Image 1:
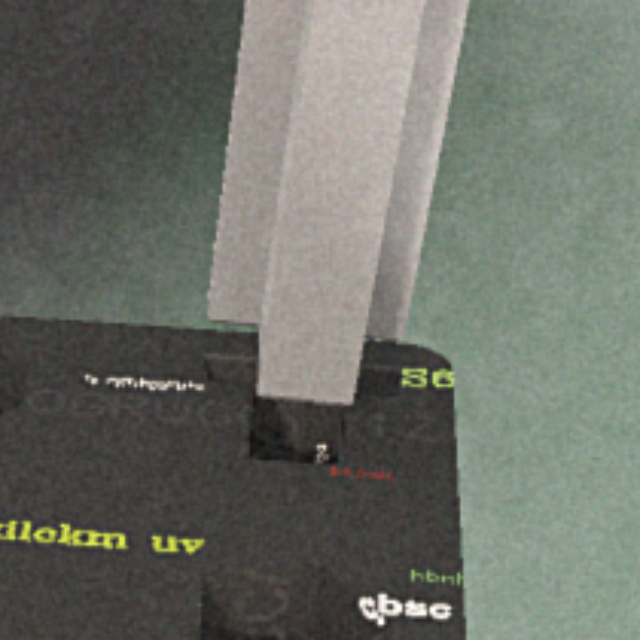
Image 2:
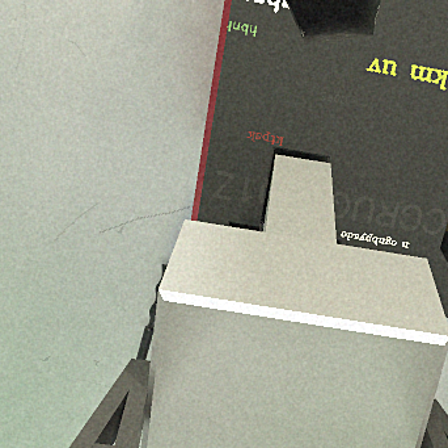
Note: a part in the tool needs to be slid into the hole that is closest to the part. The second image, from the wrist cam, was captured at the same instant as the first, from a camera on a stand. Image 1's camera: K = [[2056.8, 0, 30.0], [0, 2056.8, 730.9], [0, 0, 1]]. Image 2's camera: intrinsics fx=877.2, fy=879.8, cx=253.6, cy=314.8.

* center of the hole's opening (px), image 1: [298, 409]
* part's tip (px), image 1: [303, 357]
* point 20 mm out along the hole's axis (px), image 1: [310, 286]
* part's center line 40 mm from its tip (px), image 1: [346, 89]
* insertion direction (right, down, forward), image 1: [0.00, 0.78, 0.63]
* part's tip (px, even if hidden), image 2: [292, 214]
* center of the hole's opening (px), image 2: [290, 208]
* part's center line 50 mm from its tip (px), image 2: [288, 300]
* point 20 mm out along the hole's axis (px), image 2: [293, 235]
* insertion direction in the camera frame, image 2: [0.00, -0.43, 0.90]
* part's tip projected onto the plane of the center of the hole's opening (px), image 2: [291, 202]
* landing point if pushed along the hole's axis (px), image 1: [298, 414]
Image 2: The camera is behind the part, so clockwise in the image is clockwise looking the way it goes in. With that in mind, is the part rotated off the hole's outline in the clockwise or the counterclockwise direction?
It's rotated off in the counterclockwise direction.
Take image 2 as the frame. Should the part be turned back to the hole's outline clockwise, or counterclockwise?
clockwise
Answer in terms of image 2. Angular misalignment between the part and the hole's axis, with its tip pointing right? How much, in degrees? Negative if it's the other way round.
3
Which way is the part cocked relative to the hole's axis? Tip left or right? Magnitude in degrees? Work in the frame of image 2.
right, 3°
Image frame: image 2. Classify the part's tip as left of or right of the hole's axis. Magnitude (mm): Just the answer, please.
right, 1 mm
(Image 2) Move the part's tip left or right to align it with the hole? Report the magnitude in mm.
left, 1 mm
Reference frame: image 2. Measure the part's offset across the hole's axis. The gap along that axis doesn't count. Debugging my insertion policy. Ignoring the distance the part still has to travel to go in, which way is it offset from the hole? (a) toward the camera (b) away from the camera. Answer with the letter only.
a
